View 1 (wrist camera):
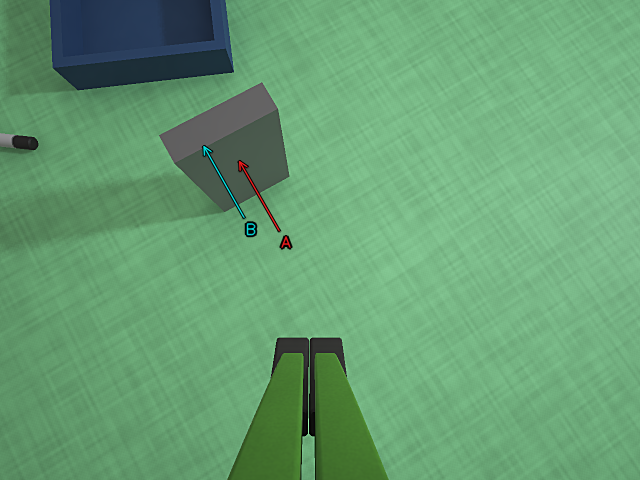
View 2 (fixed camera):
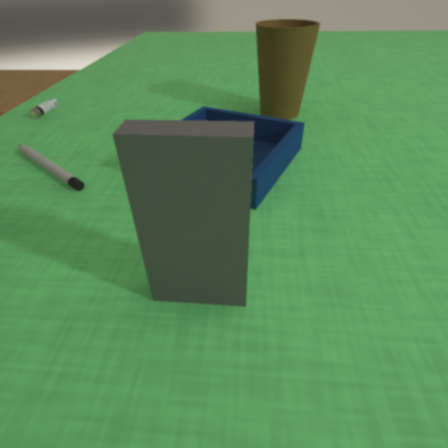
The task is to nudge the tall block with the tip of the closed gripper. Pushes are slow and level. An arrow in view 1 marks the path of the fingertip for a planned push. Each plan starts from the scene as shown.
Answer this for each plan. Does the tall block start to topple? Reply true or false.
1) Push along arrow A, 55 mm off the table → true
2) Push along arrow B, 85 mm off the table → true
